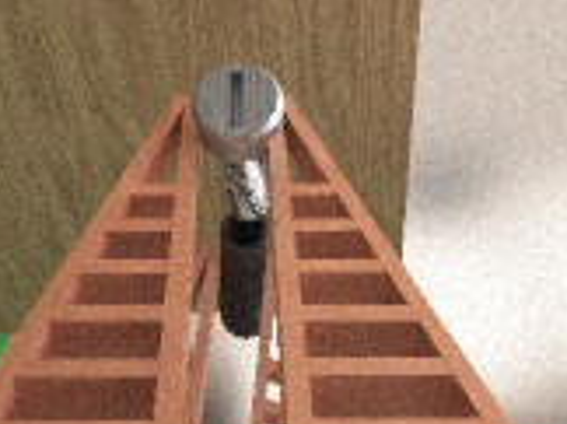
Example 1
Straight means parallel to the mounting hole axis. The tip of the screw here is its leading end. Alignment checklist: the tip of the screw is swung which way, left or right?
right
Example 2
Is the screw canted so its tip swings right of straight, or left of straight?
Right
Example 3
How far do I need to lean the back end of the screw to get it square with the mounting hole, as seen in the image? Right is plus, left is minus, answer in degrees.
3°
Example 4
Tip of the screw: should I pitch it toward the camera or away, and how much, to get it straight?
Toward, 3°
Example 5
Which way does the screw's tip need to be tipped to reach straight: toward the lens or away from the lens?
Toward the lens, by 3°.
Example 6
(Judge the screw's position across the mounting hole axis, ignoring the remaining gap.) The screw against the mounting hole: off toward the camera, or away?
toward the camera
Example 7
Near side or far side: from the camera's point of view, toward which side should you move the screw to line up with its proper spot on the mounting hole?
Far side
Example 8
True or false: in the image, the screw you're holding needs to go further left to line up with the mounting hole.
True
